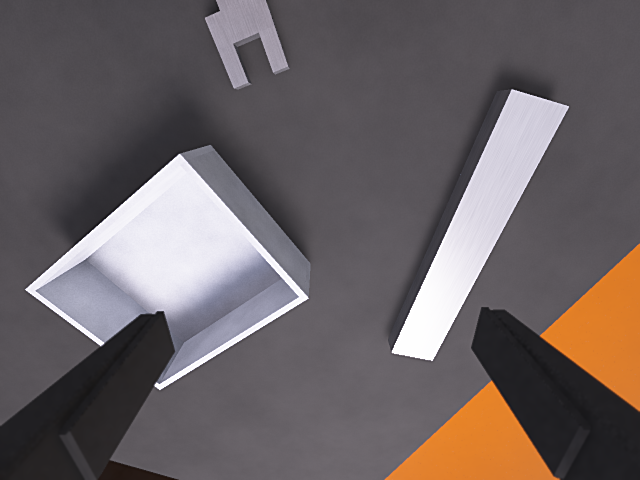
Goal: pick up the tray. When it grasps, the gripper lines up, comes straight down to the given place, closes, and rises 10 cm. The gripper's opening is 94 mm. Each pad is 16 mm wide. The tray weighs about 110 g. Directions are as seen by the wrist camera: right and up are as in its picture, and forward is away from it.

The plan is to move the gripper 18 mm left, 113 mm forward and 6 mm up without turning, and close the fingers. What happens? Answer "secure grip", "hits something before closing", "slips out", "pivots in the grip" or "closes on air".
secure grip

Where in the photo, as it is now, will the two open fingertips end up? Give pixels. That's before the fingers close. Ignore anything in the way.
[227, 271] and [362, 270]

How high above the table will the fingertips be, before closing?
17 mm
